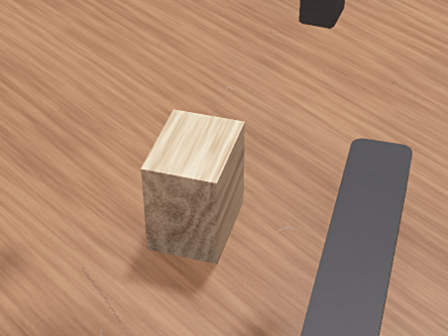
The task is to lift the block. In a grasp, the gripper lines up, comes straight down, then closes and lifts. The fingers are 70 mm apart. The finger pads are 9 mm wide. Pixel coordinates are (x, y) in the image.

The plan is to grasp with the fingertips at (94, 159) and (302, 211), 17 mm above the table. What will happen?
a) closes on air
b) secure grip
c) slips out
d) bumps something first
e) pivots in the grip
b
